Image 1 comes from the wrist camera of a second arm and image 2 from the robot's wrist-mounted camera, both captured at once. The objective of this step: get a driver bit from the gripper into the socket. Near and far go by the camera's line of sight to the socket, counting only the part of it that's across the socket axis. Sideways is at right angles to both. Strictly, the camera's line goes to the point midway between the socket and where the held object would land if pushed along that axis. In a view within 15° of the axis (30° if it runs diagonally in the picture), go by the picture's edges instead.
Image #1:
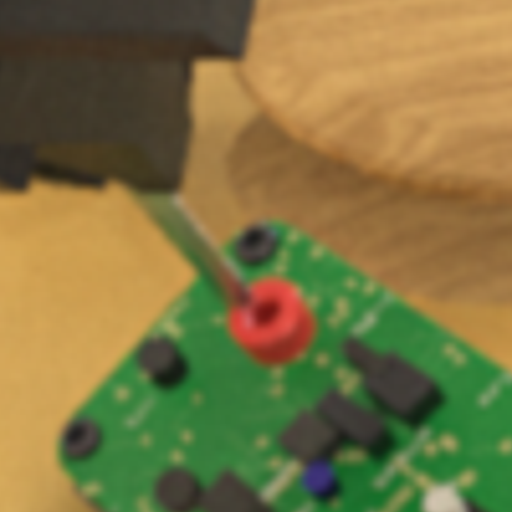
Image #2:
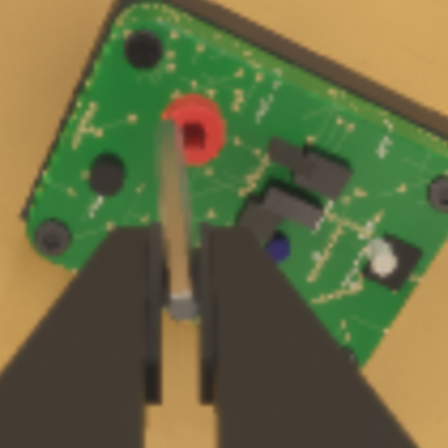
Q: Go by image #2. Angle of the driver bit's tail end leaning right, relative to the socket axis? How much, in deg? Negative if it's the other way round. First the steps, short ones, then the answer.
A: Leading end at (167, 129)
50 mm back along its center line: (181, 286)
If it were straight, that would be at (162, 258)
The difference has a component of 18.5 px right
At about 7.96 px/mm, that's 18.5 / 7.96 = 2.3 mm
Its tail end leans asin(2.3 / 50) = 3° that way, so its leading end points left
Final answer: 3

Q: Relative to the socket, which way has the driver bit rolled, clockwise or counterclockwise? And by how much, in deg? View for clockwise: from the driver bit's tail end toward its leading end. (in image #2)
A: Hard to tell from this view: probably between 11° clockwise and 28° counterclockwise. A closer look or another angle would help.

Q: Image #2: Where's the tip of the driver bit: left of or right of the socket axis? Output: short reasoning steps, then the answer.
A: Leading end at (167, 129), socket at (192, 136)
Gap along the axis ≈ 0.3 mm
Pushed straight in, it lands at (167, 128)
Its miss has a component of 24.9 px left
Scale that way ≈ 6.0 px/mm
Offset = 24.9 / 6.0 = 4.1 mm
Final answer: Left

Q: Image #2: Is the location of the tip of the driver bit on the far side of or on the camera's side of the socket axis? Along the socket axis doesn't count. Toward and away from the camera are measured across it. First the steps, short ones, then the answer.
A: Image #2: leading end at (167, 129), socket at (192, 136)
Image #1: leading end at (239, 298), socket at (263, 311)
Let g be the gap along the axis, d the offset away from image #2's camera, and s the offset to the right in image #2
s ≈ -4.1 mm
In image #2 it looks -1.3 mm out along the axis: 0.33 g + 0.94 d + 0.03 s = -1.3
In image #1 it looks 3.4 mm out along the axis: 0.6 g - 0.51 d - 0.61 s = 3.4
Solving: g = 0.3 mm, d = -1.4 mm
Final answer: Camera's side

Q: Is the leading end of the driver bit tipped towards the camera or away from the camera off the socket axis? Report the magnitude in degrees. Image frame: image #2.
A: Towards, 5°

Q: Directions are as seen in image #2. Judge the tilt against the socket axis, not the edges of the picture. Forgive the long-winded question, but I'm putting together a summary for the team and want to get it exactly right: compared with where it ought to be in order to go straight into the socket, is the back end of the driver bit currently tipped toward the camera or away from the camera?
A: Away
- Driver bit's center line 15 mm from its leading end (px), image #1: (200, 252)
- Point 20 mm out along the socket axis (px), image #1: (209, 236)
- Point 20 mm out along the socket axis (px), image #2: (193, 180)
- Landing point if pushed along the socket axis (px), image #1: (240, 299)
